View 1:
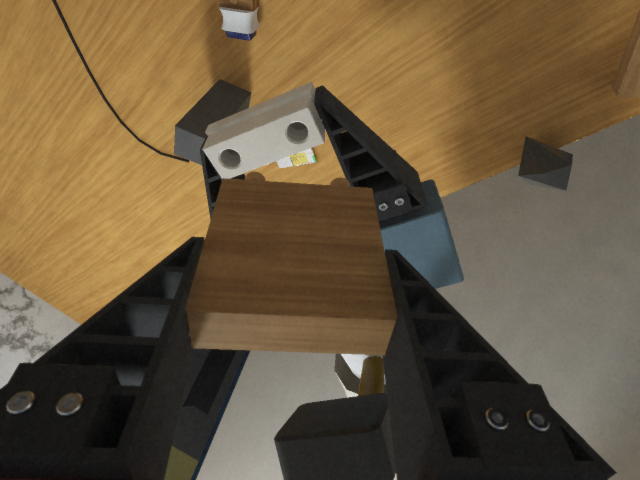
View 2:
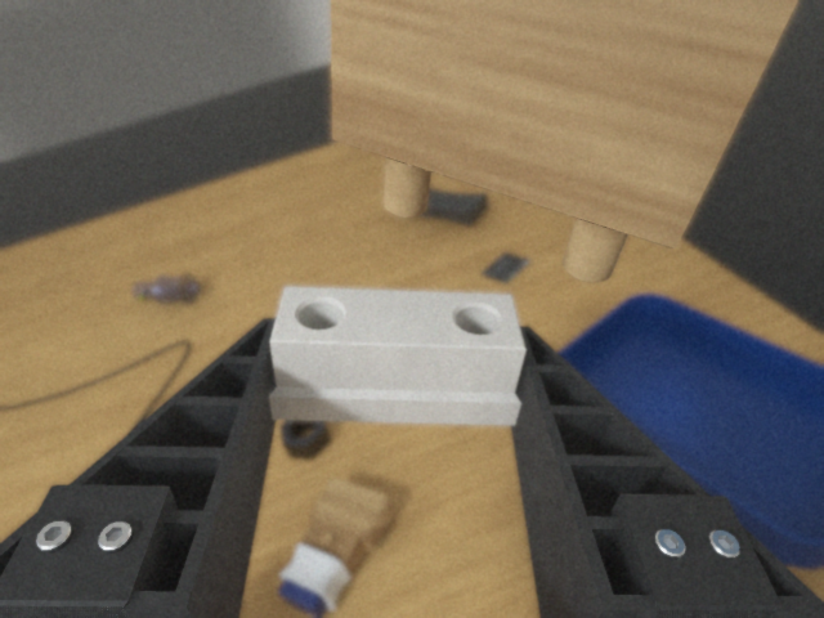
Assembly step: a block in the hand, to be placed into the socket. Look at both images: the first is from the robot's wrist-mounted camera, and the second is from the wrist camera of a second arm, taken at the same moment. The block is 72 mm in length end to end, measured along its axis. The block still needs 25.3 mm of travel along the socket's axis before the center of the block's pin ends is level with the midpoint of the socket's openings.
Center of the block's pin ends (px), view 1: (297, 182)
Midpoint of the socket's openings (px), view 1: (262, 146)
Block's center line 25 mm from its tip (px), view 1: (296, 222)
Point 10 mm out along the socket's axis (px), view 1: (260, 157)
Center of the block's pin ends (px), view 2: (490, 237)
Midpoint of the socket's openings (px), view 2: (399, 315)
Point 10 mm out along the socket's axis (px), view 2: (401, 277)
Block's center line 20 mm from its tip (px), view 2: (515, 122)
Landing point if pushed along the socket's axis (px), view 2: (471, 345)
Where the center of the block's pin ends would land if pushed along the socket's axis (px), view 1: (301, 151)
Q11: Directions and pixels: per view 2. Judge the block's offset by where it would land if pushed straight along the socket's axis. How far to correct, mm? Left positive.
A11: 15 mm
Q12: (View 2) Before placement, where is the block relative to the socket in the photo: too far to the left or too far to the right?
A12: It's too far to the right.
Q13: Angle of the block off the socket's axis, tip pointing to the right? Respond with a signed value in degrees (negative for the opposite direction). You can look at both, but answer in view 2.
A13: -2
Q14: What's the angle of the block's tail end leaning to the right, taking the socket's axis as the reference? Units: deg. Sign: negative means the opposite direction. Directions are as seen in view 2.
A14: 2
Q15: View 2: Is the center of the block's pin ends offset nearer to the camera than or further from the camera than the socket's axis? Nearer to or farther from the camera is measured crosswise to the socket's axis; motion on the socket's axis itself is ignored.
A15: Nearer
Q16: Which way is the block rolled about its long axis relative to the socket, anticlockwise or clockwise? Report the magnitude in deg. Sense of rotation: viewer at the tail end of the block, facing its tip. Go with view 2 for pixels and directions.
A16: 28° clockwise
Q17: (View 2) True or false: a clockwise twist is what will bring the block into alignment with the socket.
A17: False
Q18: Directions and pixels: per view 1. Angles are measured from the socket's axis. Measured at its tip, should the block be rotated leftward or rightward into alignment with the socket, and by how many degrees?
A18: Rightward, 2°
